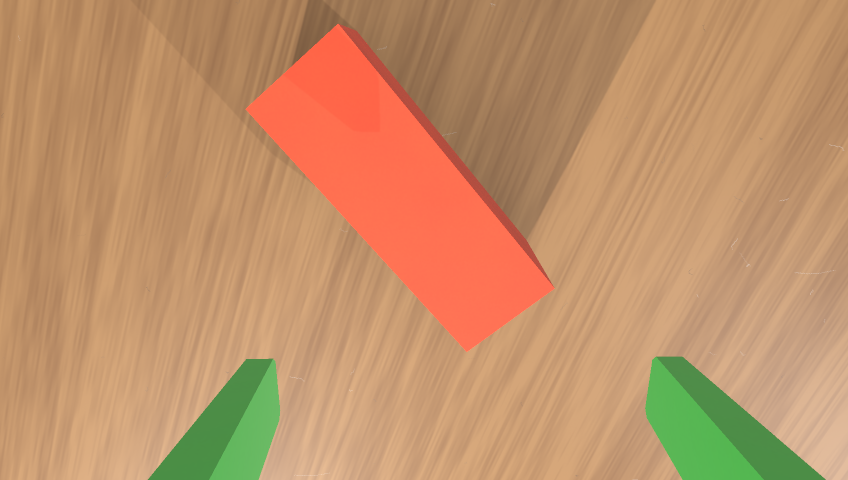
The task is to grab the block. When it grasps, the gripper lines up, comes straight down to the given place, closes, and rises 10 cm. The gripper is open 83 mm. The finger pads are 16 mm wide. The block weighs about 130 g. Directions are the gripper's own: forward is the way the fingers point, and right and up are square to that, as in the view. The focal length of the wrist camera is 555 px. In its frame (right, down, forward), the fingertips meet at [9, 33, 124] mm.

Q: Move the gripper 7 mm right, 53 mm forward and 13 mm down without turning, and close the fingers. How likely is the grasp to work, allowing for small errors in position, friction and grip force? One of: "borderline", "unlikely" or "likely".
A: unlikely
